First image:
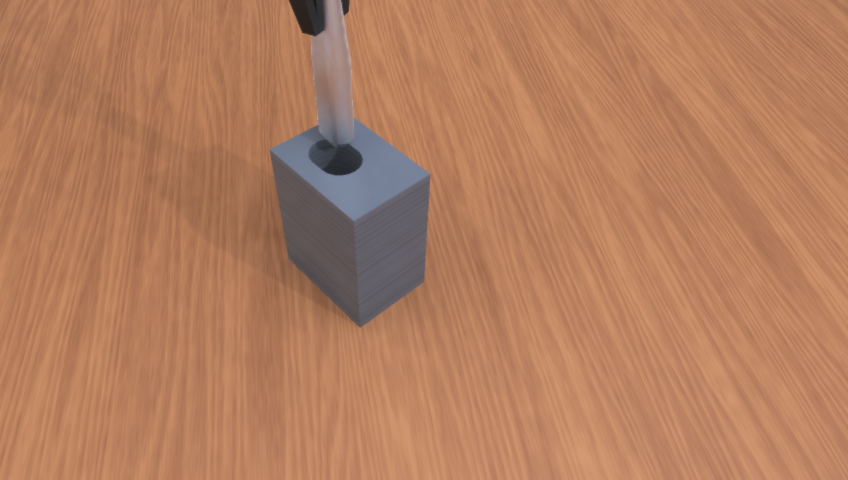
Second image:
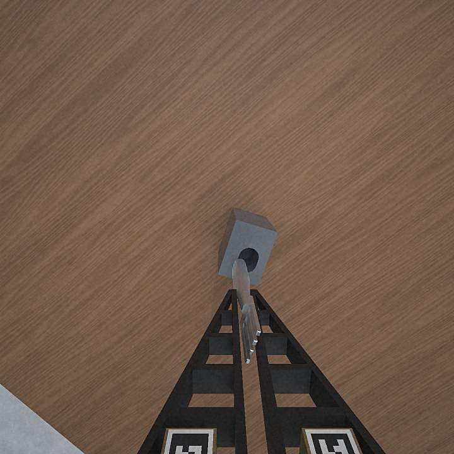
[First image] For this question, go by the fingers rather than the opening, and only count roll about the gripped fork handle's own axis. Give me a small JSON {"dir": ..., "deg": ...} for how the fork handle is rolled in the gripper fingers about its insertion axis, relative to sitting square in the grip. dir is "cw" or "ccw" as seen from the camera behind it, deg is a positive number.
{"dir": "cw", "deg": 18}

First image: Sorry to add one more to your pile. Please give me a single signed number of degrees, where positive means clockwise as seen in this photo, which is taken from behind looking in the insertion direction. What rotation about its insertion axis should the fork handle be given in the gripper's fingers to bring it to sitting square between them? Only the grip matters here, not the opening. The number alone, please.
-18

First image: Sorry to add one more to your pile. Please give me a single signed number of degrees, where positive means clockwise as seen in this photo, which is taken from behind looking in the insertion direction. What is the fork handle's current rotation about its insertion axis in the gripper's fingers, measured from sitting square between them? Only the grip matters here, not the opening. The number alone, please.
18

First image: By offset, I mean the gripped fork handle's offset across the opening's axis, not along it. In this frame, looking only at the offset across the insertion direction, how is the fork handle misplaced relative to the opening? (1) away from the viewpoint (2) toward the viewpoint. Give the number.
1

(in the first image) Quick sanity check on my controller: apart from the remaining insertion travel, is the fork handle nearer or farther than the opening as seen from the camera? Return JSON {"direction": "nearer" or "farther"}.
{"direction": "farther"}

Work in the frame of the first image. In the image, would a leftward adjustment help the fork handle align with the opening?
Yes

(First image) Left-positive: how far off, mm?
-1.1 mm
